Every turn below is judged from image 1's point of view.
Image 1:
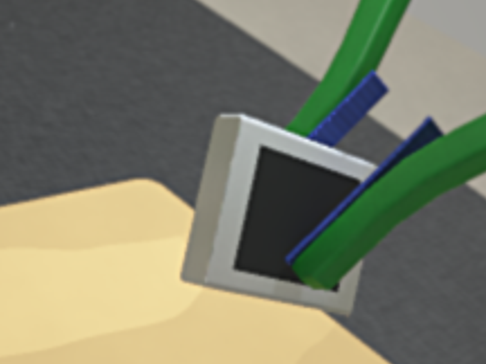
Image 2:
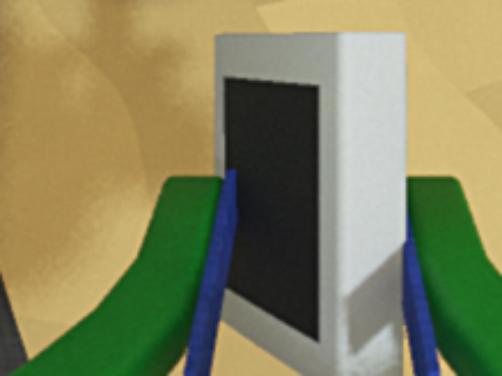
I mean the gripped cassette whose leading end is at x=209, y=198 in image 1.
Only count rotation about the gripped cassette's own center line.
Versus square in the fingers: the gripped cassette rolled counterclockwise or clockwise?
Counterclockwise
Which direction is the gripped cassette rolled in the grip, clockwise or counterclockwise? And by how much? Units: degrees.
30° counterclockwise
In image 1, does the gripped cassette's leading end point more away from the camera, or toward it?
Toward
